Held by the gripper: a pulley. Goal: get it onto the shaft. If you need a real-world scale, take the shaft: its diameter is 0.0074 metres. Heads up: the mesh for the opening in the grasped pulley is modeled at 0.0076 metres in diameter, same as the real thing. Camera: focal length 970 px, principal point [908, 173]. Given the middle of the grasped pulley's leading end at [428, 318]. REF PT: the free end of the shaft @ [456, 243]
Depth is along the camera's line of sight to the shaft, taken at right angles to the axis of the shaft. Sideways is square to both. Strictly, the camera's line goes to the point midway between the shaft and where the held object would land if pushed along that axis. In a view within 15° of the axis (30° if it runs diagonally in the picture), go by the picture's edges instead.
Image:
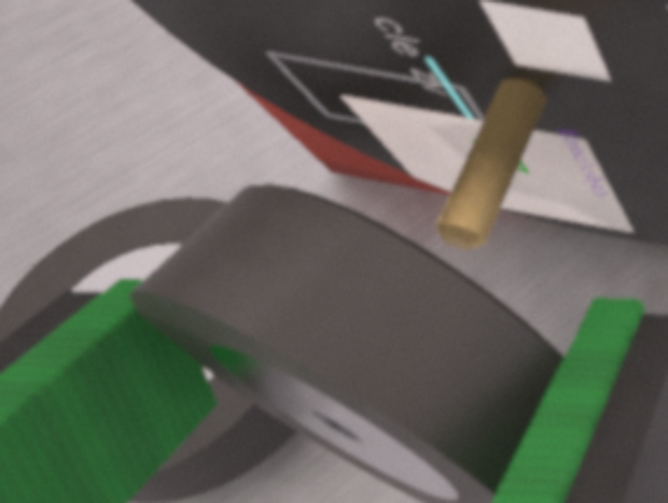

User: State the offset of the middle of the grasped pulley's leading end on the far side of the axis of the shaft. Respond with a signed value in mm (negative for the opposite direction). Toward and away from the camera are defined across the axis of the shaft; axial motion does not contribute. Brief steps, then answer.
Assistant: Leading end at [428, 318], shaft at [456, 243]
Gap along the axis ≈ 12.4 mm
Pushed straight on, it lands at [463, 240]
Its miss has a component of 5.3 px closer to the camera
Scale that way ≈ 2.02 px/mm
Offset = 5.3 / 2.02 = 2.6 mm
So: -2.6

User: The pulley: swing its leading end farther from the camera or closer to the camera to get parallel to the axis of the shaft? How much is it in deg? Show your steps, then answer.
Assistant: If it were straight, the pulley would be seen about 77° from end-on
It's seen about 77° from end-on
Its rear end leans 77 - 77 = 0°
So: 0 deg

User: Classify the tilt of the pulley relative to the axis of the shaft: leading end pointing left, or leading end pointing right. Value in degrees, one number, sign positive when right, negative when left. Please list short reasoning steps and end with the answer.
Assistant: Leading end at [428, 318]
10 mm back along its center line: [377, 378]
If it were straight, that would be at [397, 387]
The difference has a component of 22.2 px left
At about 8.03 px/mm, that's 22.2 / 8.03 = 2.8 mm
Its rear end leans asin(2.8 / 10) = 16° that way, so its leading end points right
So: 16
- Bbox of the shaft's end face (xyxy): [440, 236, 472, 250]
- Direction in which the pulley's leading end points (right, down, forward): [0.40, -0.72, 0.57]
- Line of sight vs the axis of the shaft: 73 deg
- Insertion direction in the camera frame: [0.18, -0.87, 0.47]
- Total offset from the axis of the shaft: 2.7 mm
